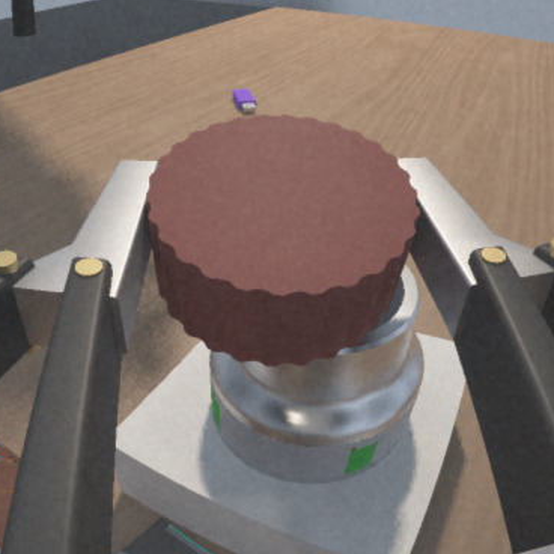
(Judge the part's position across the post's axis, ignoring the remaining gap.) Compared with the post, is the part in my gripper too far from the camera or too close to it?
It's too close to the camera.

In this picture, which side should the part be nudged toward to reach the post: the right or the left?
It should be nudged toward the right.

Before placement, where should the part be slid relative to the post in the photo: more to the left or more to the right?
It should be slid more to the right.

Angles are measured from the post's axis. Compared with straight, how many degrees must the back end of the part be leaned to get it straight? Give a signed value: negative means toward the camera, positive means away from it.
+10.5°

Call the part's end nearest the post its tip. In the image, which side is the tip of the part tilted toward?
Left

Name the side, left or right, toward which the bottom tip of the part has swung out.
left
